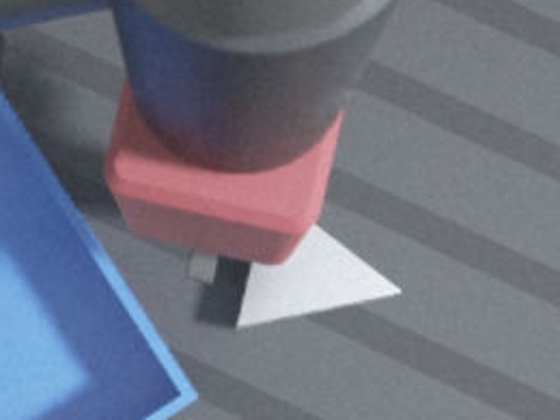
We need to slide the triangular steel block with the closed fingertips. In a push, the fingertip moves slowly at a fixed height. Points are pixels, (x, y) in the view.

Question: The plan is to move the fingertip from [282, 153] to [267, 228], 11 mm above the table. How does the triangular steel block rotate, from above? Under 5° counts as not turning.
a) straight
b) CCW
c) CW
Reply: b
